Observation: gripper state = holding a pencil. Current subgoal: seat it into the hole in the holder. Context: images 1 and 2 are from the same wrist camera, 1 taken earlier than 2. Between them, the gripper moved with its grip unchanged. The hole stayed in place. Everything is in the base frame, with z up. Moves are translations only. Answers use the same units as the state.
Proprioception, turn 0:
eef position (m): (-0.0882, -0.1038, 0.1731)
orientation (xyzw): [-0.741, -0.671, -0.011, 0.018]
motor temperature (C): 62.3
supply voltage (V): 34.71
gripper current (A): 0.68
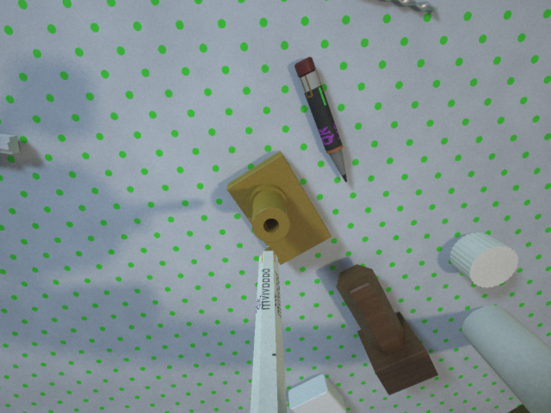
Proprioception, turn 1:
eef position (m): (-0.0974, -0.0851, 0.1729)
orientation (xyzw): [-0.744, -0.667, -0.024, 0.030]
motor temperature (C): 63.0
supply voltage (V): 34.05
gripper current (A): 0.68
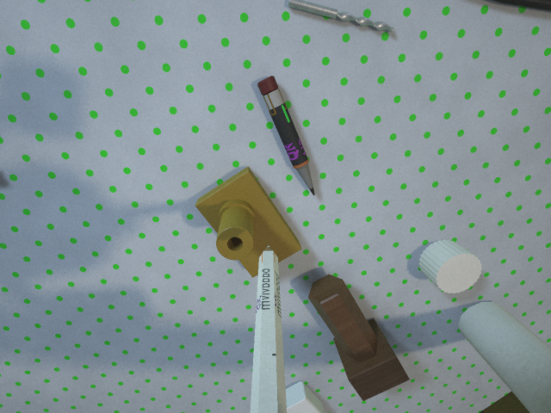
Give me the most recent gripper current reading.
0.68 A
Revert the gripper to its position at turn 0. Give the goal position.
(-0.0882, -0.1038, 0.1731)
